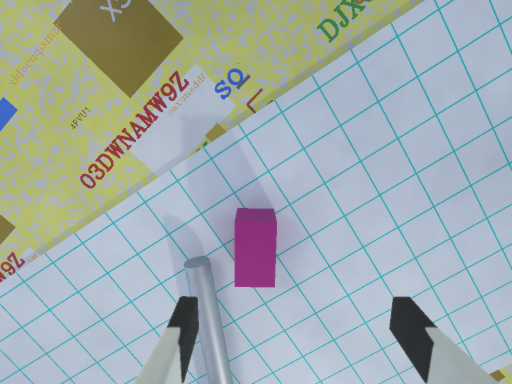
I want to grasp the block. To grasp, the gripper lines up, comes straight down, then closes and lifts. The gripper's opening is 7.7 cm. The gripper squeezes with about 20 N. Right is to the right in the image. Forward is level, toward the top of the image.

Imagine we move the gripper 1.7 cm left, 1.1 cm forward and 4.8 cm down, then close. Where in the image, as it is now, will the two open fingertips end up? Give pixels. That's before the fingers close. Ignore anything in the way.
[183, 242] and [323, 242]

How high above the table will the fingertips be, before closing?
3.4 cm

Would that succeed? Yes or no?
No
